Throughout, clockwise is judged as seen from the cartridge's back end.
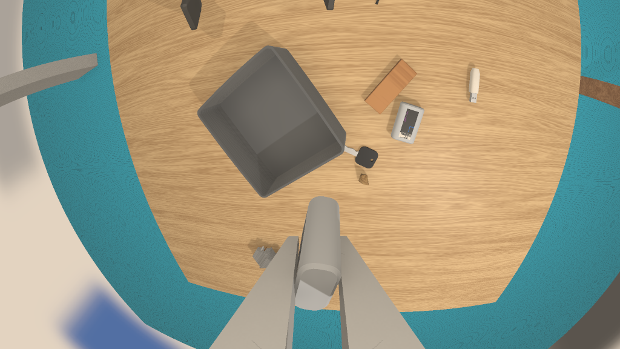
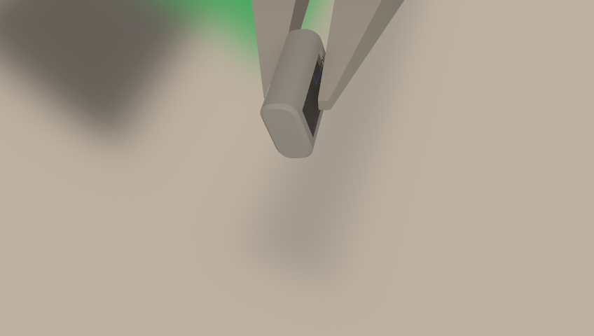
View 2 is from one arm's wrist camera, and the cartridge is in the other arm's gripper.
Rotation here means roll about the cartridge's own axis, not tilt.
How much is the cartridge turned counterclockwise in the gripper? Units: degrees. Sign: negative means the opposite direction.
-12

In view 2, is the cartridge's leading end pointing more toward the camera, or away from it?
toward
